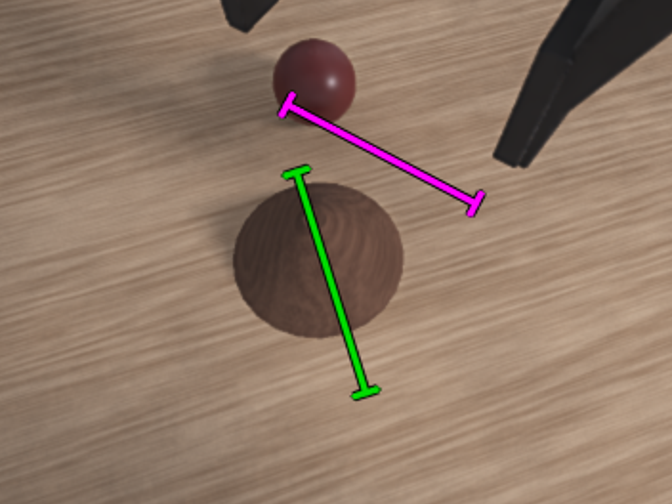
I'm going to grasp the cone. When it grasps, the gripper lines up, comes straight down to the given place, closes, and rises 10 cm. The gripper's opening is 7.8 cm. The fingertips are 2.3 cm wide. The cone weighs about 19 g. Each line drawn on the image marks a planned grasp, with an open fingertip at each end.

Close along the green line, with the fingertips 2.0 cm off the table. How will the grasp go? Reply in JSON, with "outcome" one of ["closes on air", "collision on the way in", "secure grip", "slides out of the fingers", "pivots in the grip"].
{"outcome": "slides out of the fingers"}
